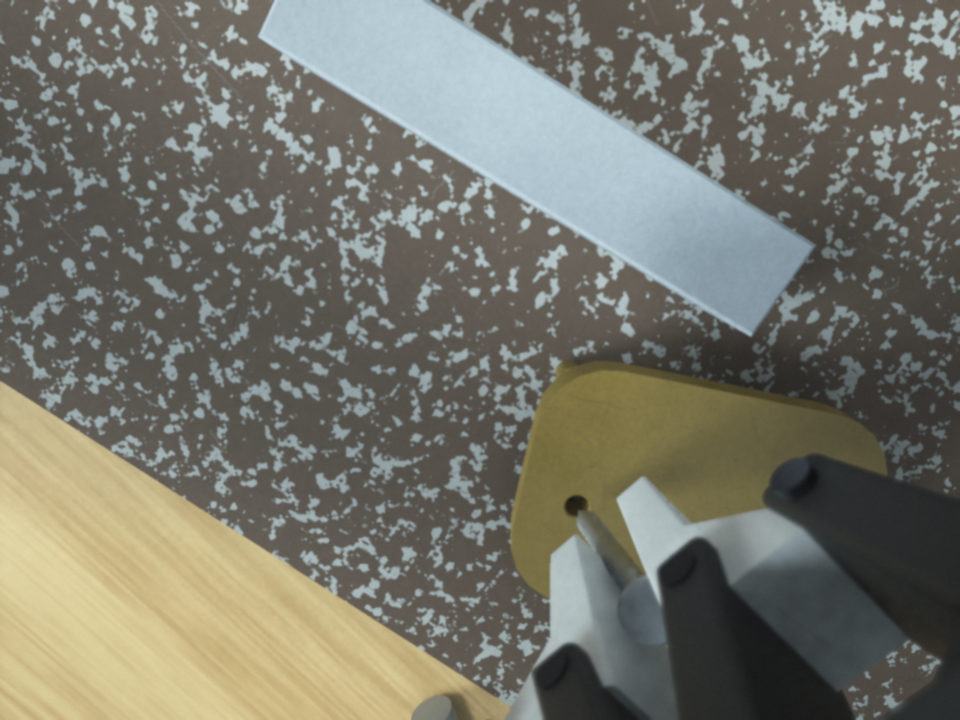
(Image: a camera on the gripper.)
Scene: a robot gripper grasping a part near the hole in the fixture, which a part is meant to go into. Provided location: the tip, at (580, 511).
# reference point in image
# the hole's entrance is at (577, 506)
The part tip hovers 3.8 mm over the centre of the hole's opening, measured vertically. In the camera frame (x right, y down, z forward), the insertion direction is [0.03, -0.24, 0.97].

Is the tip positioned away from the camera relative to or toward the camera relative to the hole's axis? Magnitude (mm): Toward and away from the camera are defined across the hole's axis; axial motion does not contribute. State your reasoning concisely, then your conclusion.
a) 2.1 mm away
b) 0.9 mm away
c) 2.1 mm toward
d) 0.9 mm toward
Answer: Tip at (580, 511), hole at (577, 506)
Gap along the axis ≈ 3.8 mm
Pushed straight in, it lands at (577, 502)
Its miss has a component of 4.5 px toward the camera
Scale that way ≈ 4.76 px/mm
Offset = 4.5 / 4.76 = 0.9 mm
=> d

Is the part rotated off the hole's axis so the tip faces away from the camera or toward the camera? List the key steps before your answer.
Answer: Tip at (580, 511)
30 mm back along its center line: (628, 576)
If it were straight, that would be at (605, 607)
The difference has a component of 23.4 px toward the camera
At about 6.22 px/mm, that's 23.4 / 6.22 = 3.8 mm
Its rear end leans asin(3.8 / 30) = 7° that way, so its tip points away from the camera
=> Away

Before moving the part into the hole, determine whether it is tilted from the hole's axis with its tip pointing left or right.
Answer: Left

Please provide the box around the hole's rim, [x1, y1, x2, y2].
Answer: [565, 496, 589, 517]

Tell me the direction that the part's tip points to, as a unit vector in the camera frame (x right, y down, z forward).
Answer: [-0.08, -0.08, 0.99]
